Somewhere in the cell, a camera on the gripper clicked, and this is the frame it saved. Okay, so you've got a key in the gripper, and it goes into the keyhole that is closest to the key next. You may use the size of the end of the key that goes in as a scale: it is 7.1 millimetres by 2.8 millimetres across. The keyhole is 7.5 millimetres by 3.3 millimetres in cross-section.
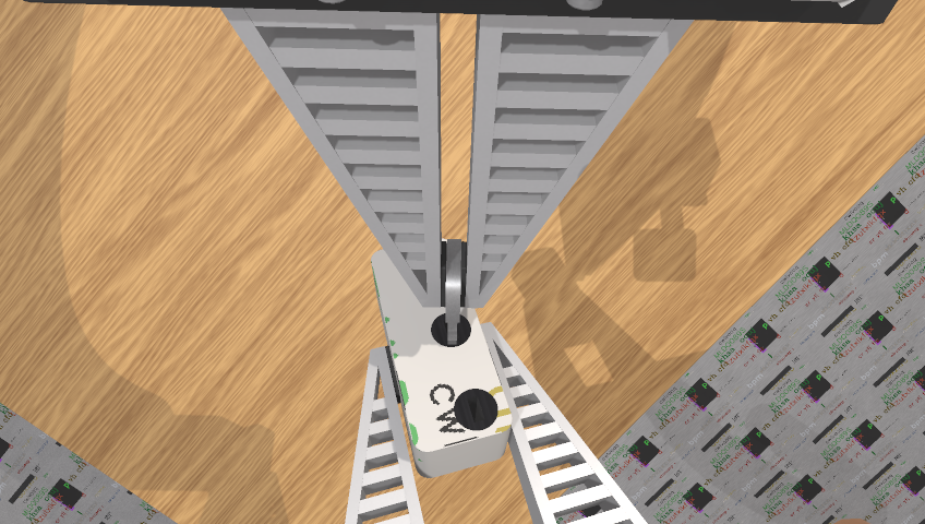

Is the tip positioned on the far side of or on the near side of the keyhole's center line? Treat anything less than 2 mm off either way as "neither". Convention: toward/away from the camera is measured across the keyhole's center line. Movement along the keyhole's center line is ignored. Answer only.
near side
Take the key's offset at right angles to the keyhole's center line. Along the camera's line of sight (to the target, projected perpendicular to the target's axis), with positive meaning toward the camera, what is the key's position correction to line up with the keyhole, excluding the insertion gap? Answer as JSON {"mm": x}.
{"mm": -4.5}
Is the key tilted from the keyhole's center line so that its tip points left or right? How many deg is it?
0.0°
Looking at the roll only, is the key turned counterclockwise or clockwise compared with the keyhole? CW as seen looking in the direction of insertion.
clockwise
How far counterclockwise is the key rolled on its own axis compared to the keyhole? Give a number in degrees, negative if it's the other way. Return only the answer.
-16.0
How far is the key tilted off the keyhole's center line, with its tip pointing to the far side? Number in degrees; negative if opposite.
0.0
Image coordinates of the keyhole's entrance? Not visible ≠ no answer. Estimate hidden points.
[451, 329]
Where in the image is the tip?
[452, 341]
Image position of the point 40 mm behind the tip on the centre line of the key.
[453, 263]
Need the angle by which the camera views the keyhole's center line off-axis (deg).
31.4°
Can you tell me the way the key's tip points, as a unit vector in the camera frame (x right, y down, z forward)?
[-0.02, 0.62, 0.78]
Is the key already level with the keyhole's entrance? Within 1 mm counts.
yes
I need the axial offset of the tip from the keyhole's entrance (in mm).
0.1 mm
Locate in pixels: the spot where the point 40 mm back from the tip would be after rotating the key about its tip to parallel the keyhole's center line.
[453, 263]
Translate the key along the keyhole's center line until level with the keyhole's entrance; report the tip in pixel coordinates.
[452, 341]
